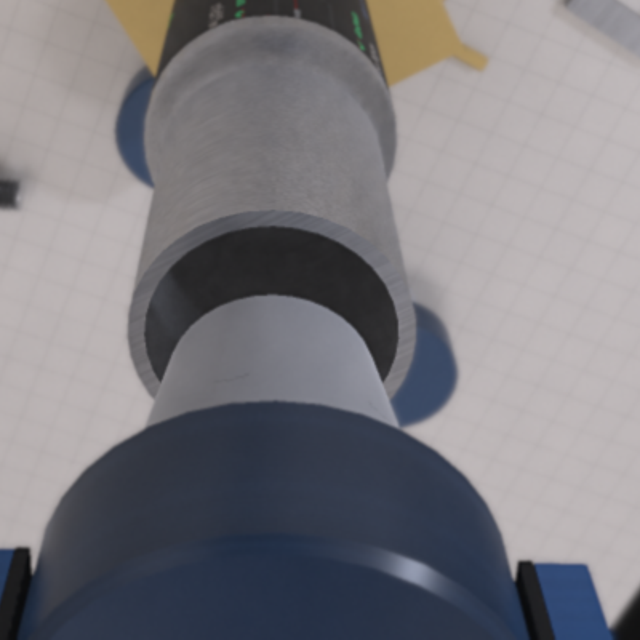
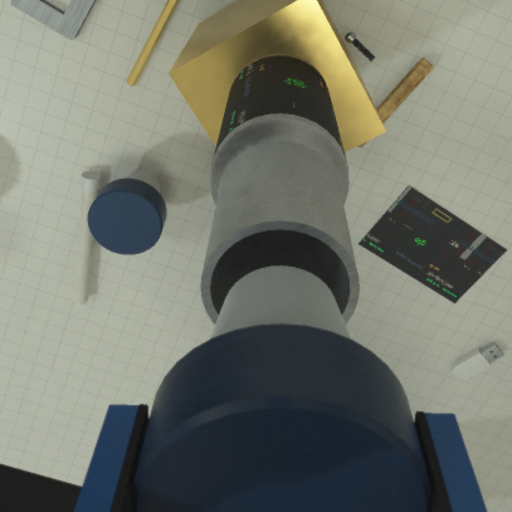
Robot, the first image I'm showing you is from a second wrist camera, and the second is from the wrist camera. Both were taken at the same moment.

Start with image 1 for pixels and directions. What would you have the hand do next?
It's lined up and straight, so guide it straight in.
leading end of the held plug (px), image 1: (271, 383)
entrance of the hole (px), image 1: (271, 336)
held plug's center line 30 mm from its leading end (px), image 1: (272, 589)
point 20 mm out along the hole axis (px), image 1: (271, 447)
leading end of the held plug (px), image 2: (280, 314)
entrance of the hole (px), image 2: (280, 290)
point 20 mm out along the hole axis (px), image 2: (280, 351)
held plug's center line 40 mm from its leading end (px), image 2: (281, 480)
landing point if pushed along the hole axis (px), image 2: (280, 289)
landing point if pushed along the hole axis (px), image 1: (271, 338)
